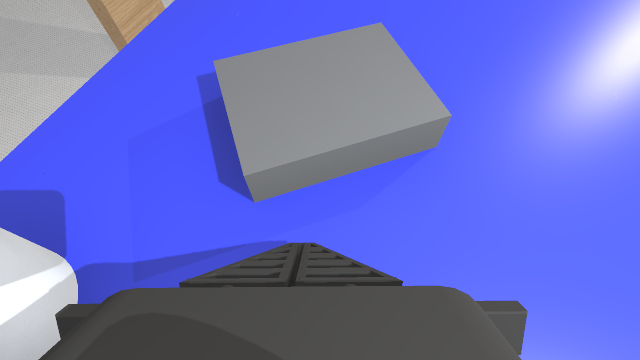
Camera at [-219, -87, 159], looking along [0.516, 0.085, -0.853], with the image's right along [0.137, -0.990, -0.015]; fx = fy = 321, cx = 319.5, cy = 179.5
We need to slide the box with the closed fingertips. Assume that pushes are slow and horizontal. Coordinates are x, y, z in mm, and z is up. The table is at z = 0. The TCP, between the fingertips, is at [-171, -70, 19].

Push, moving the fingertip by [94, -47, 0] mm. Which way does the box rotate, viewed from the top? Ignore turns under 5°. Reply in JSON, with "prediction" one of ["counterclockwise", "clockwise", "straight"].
{"prediction": "counterclockwise"}

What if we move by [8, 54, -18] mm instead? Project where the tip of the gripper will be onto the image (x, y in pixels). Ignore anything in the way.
[205, 233]

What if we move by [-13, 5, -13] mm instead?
[289, 284]

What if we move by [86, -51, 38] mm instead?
[432, 64]

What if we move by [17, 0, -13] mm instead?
[309, 227]
